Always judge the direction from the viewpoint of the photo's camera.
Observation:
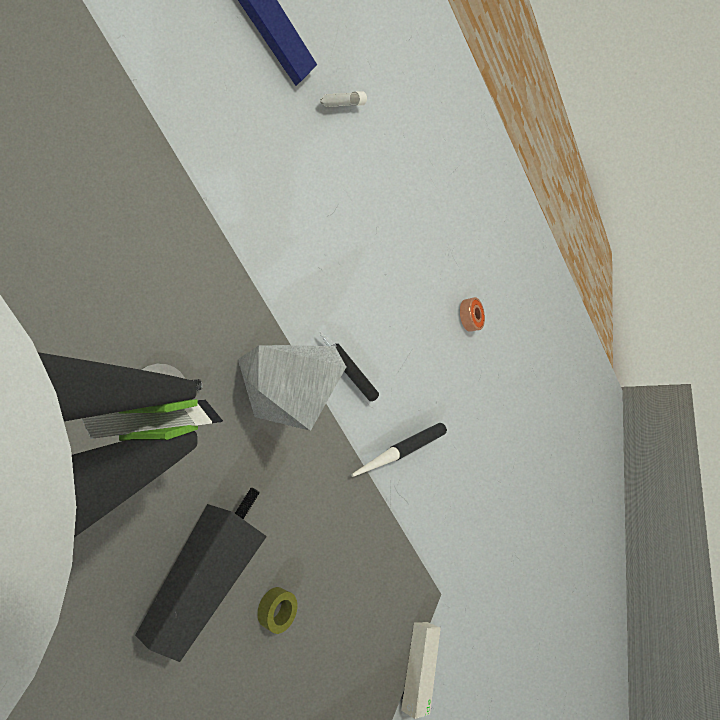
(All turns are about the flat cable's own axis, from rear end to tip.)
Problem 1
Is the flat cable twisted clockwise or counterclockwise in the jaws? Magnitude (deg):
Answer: clockwise, 30°
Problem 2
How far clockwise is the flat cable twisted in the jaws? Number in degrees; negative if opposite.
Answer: 30
